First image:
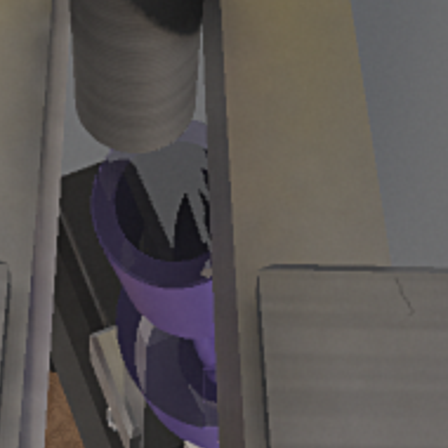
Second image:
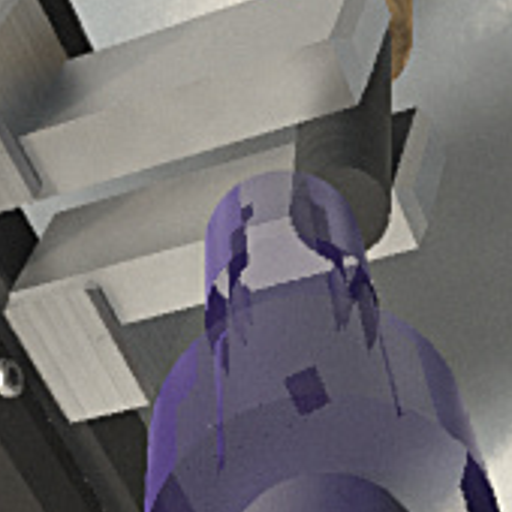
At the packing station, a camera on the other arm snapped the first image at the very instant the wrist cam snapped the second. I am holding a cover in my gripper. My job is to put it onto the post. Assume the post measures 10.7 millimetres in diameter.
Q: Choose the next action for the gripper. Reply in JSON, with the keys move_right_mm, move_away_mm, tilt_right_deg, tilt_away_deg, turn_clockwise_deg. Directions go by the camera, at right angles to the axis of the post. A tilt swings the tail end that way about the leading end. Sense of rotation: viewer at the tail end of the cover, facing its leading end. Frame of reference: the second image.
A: {"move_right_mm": 5.7, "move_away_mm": 1.4, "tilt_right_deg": -5, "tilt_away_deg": 11, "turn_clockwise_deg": 0}
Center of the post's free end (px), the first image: (135, 98)
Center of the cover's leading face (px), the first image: (174, 199)
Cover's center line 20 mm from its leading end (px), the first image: (195, 257)
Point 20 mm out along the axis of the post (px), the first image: (134, 199)
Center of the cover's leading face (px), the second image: (282, 246)
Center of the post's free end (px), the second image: (340, 212)
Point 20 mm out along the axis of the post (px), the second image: (335, 310)
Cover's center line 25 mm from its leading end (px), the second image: (294, 336)
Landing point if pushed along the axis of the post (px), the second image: (287, 197)
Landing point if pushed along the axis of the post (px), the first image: (178, 144)

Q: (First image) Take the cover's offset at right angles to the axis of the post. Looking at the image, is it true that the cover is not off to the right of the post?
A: No
